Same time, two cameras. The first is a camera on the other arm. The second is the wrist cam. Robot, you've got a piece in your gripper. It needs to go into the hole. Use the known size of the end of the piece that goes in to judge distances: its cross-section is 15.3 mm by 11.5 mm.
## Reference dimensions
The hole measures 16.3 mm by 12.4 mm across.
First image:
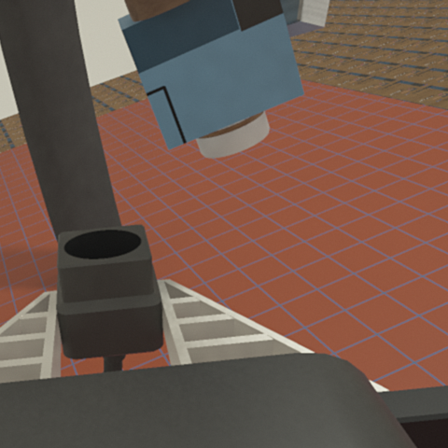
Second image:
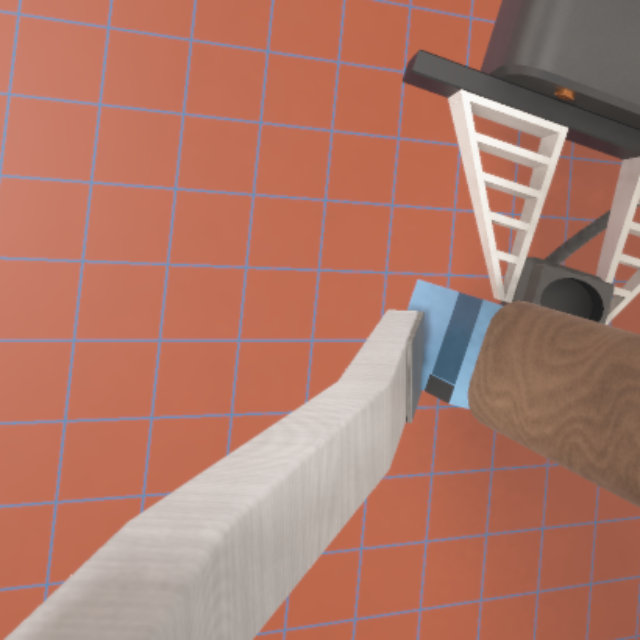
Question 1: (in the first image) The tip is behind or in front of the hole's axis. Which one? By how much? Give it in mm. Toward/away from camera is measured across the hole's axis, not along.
behind, 18.5 mm

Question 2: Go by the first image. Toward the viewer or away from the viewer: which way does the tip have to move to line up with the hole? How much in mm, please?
toward, 18.5 mm

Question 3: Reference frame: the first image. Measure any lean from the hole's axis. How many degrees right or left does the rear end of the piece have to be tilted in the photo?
18.1° right.

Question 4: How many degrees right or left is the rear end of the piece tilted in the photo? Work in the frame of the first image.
18.1° left.

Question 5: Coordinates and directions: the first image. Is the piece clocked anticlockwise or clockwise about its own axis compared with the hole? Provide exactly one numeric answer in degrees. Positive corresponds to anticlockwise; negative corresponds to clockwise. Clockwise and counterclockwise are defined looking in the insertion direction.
-1.8

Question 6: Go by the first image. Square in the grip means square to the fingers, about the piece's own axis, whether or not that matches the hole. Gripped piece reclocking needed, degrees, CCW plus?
+19.5°

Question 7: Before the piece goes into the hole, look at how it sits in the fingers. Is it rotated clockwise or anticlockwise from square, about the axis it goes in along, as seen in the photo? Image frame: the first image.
It's rotated clockwise from square.

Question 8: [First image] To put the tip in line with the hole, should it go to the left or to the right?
left

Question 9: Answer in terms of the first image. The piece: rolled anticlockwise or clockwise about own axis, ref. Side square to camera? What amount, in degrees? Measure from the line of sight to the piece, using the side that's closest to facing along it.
anticlockwise, 6.6°

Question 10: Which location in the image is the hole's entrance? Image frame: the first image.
(102, 243)

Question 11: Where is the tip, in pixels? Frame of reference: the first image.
(235, 143)

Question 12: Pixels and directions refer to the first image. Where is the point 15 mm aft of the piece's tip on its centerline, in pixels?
(214, 78)

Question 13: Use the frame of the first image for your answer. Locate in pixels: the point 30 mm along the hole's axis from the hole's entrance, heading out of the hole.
(87, 100)

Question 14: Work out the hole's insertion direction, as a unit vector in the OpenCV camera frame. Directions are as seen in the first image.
[0.09, 0.88, 0.47]

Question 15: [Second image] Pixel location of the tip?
(442, 334)

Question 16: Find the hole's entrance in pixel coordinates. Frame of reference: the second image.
(572, 304)

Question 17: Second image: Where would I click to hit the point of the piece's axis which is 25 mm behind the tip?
(506, 360)

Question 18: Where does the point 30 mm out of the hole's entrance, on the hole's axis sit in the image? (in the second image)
(622, 314)

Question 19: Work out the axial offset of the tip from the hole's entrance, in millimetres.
13.8 mm

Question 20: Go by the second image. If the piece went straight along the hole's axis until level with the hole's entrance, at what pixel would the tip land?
(430, 328)

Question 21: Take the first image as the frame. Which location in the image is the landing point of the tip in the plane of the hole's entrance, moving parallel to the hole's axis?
(234, 200)

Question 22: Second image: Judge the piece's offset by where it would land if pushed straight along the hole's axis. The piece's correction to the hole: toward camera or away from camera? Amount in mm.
Away from camera, 31.3 mm.

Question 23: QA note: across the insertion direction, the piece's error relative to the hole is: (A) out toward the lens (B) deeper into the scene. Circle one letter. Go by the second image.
A

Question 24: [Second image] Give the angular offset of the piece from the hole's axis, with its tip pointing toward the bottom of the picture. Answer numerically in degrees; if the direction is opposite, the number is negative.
-1.3
